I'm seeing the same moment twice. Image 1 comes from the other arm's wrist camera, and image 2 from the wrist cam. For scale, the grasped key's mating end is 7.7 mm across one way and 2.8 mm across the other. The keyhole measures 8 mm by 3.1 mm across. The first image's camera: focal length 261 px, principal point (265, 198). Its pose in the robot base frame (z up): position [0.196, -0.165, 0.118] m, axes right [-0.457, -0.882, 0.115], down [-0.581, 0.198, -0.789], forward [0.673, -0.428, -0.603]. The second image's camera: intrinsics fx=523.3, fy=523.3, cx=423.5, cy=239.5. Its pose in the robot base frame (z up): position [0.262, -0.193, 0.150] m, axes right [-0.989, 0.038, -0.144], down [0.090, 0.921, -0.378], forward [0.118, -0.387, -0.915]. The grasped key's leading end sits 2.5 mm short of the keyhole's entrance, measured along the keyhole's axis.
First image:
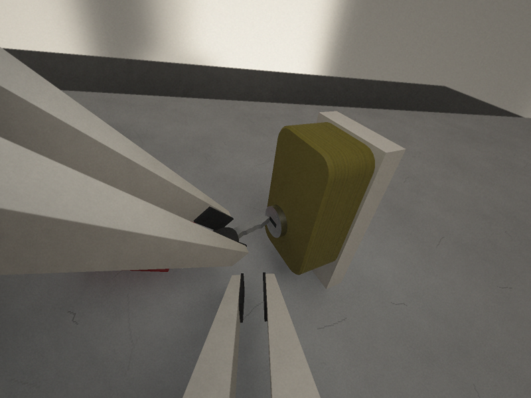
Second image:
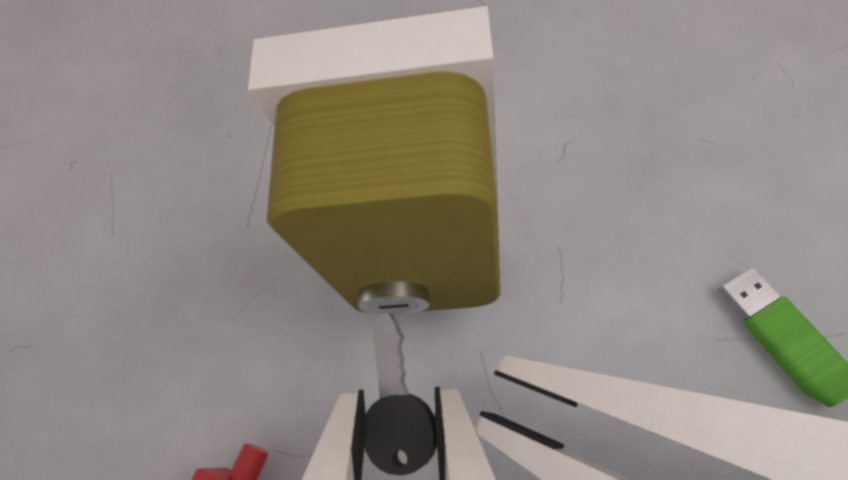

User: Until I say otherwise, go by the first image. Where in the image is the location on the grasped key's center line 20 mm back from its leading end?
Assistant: (236, 233)
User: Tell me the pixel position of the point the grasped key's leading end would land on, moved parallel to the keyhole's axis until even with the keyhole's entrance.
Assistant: (272, 217)
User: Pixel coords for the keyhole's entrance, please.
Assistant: (272, 222)
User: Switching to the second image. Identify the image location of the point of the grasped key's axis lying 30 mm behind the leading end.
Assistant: (399, 434)
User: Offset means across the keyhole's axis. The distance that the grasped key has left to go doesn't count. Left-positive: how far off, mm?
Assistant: 2.0 mm
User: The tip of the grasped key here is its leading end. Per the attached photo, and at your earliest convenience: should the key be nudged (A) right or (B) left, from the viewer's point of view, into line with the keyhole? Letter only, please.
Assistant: A
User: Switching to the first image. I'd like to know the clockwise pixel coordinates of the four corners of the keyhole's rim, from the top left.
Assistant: (269, 215), (276, 224), (275, 228), (269, 219)
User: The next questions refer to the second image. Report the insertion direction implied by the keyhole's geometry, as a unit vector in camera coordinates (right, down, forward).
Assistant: [-0.04, -0.92, 0.39]
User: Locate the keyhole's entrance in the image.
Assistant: (393, 306)
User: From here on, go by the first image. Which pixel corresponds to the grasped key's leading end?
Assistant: (268, 218)
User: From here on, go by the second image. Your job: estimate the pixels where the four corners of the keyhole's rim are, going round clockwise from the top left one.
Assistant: (377, 306), (407, 303), (409, 306), (380, 309)
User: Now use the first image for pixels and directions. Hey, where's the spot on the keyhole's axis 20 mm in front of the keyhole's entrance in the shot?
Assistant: (240, 230)
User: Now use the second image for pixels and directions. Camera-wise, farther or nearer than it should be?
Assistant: Nearer
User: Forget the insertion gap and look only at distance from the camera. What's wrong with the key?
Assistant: Too close to the camera.
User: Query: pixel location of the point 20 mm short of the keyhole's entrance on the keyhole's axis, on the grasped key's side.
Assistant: (395, 383)
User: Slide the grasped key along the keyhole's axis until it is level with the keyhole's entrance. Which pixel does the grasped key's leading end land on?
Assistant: (386, 304)
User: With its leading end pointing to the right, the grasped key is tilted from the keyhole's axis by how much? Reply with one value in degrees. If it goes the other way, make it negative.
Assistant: -6
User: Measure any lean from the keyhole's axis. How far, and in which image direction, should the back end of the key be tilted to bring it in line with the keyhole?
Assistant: 6° to the left
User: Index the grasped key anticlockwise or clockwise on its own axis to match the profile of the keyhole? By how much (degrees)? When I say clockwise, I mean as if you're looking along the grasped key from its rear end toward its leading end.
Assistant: clockwise, 13°
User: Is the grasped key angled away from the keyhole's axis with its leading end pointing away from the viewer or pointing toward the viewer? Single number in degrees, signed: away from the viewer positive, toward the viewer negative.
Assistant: -10
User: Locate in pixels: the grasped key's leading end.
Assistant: (386, 313)
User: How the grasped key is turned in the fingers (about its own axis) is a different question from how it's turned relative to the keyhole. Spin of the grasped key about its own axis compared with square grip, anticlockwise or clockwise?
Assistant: anticlockwise
